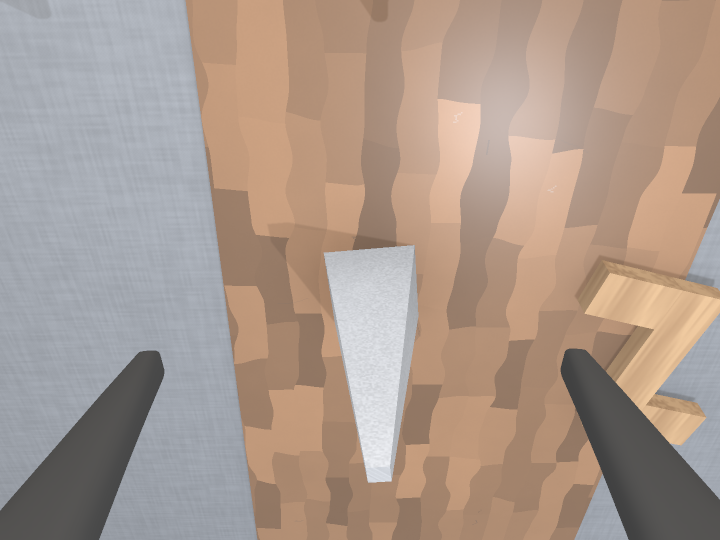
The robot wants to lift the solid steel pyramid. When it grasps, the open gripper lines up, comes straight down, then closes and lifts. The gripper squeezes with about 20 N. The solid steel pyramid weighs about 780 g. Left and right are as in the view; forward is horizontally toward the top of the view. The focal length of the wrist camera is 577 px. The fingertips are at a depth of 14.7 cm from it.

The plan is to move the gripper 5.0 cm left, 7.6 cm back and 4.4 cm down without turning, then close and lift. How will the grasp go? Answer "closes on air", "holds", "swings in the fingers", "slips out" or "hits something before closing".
hits something before closing
